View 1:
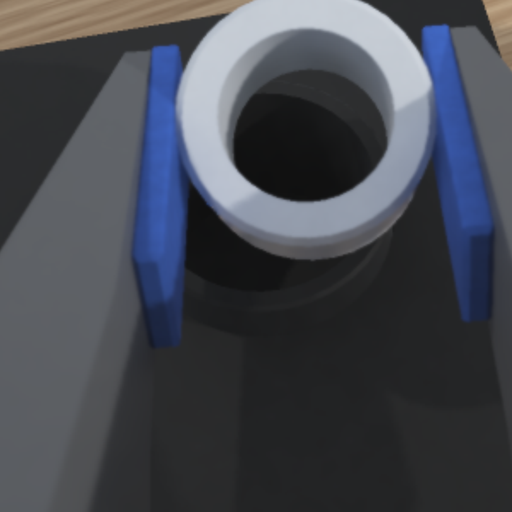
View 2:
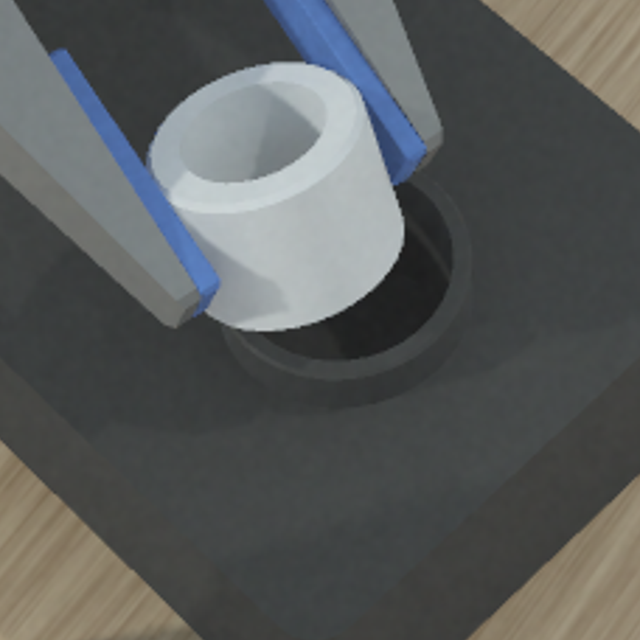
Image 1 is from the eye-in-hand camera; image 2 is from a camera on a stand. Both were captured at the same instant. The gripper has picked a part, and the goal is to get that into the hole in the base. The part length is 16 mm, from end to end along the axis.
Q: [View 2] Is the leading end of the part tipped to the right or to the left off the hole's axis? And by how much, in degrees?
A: right, 9.0°
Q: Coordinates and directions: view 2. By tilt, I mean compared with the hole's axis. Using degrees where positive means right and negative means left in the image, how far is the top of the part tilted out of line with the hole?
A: -9.0°
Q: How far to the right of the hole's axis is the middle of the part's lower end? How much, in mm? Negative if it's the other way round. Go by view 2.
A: -4.2
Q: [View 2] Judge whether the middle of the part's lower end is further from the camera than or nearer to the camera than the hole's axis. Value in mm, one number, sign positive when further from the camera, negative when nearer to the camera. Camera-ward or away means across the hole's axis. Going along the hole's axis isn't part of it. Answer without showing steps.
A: -2.5
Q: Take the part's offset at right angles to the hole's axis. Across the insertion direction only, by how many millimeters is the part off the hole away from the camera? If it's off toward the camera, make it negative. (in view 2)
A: -2.5 mm
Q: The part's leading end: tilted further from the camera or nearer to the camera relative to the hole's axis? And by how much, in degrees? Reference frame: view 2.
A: nearer, 20.2°
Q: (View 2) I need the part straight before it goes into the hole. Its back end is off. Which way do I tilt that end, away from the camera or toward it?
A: Toward the camera.
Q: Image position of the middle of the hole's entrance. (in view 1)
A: [262, 187]
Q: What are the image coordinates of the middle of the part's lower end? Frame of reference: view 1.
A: [310, 144]
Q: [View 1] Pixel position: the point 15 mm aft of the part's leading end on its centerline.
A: [306, 115]
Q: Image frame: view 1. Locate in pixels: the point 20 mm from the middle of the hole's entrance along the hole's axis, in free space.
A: [249, 73]
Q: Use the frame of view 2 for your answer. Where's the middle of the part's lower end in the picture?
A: [297, 252]
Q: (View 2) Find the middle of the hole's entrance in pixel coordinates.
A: [342, 261]
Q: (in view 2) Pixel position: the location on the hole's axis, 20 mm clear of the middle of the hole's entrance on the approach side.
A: [328, 157]
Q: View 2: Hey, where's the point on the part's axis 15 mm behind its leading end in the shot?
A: [255, 138]
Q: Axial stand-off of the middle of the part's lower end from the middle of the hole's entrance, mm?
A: 7.3 mm
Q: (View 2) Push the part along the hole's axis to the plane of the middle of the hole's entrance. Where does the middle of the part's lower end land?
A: [303, 289]
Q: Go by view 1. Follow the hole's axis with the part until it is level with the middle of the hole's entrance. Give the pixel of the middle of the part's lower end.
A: [312, 183]
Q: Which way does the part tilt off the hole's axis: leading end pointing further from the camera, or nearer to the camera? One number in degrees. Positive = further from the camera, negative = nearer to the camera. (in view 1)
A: 21.9
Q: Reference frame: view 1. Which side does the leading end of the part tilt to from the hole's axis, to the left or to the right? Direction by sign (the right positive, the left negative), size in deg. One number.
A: 1.7
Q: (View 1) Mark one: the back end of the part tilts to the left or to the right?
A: left
